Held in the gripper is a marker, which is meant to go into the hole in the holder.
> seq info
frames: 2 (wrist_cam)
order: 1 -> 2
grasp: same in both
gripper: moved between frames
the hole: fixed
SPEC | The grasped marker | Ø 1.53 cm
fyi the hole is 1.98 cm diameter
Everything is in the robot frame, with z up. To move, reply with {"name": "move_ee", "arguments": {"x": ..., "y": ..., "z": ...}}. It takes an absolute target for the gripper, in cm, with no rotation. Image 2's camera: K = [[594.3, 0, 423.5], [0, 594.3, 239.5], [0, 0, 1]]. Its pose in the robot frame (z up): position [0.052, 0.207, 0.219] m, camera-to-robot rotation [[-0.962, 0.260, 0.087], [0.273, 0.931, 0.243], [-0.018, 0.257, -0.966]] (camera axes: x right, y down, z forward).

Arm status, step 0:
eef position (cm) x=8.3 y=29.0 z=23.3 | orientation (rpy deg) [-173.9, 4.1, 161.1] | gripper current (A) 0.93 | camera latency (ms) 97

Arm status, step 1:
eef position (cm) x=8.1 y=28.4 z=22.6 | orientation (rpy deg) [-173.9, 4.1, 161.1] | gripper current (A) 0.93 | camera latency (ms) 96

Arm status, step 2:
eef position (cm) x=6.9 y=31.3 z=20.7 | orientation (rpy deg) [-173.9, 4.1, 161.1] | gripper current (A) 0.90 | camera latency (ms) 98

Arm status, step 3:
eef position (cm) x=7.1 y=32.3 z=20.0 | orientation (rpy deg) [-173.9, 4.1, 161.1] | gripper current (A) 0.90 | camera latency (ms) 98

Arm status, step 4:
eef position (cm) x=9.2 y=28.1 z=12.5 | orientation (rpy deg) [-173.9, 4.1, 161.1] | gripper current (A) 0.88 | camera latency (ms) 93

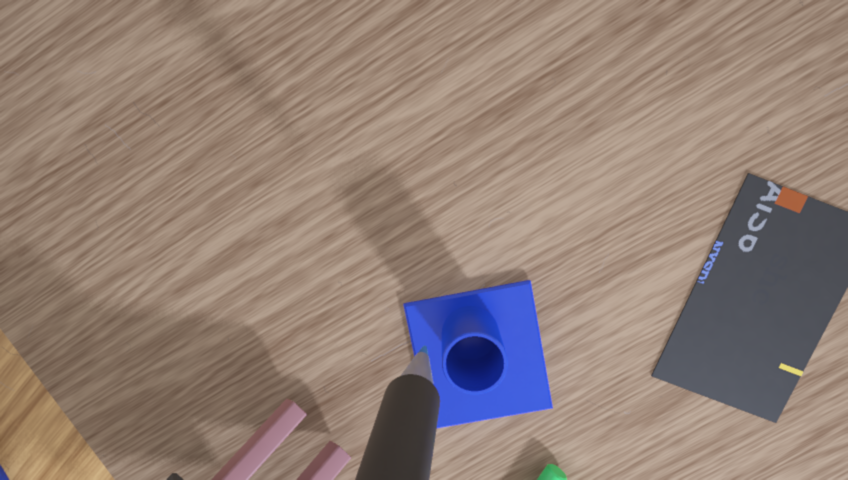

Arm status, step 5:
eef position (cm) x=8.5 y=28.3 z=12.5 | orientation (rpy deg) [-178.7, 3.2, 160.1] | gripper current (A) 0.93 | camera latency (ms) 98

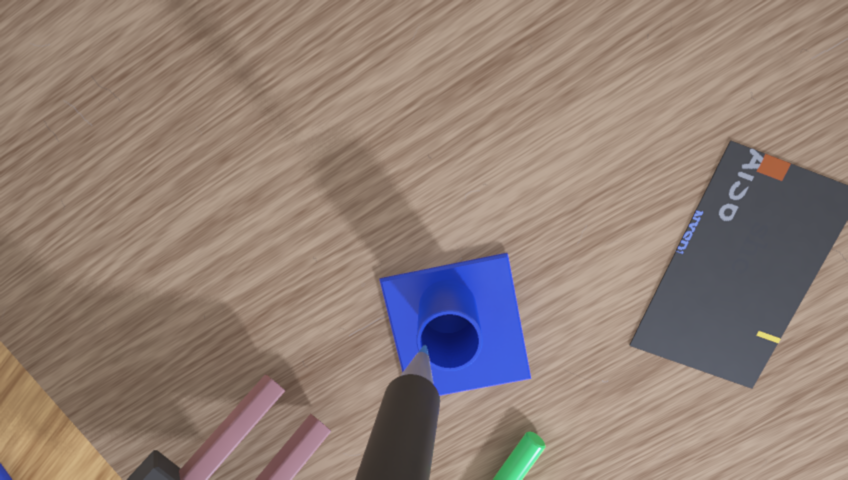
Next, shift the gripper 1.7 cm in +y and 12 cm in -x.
{"name": "move_ee", "arguments": {"x": -3.5, "y": 30.0, "z": 12.5}}
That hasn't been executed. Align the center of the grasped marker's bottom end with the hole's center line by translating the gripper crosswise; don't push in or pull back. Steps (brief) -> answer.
Now at x=8.5 y=28.3 z=12.5
Move by x=-0.8 y=0.2 z=0.0
x: 8.5 - 0.8 = 7.7
y: 28.3 + 0.2 = 28.5
z: 12.5 + 0.0 = 12.5
Answer: {"name": "move_ee", "arguments": {"x": 7.7, "y": 28.5, "z": 12.5}}
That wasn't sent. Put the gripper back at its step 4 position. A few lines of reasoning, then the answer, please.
Now at x=8.5 y=28.3 z=12.5
Move by x=0.7 y=-0.2 z=0.0
x: 8.5 + 0.7 = 9.2
y: 28.3 - 0.2 = 28.1
z: 12.5 + 0.0 = 12.5
Answer: {"name": "move_ee", "arguments": {"x": 9.2, "y": 28.1, "z": 12.5}}
